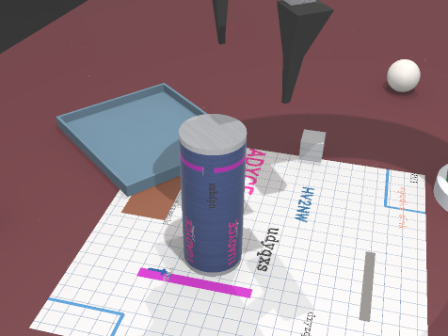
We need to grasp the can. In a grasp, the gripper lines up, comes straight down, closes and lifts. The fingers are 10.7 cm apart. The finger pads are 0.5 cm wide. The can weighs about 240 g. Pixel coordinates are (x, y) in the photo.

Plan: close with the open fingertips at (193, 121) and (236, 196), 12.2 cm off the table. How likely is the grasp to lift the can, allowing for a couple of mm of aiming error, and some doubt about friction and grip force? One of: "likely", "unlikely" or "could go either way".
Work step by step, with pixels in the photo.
Way in: clear.
The fingers overlap it by 1.2 cm from their tips.
Width at the pads: 5.3 cm
Once gripped, the pads press on it about 5° from head-on.
Weight: about 240 g
Center of mass: (212, 198), 0.5 cm horizontally from the middle of where it's gripped
The pads can hold that.
Answer: likely
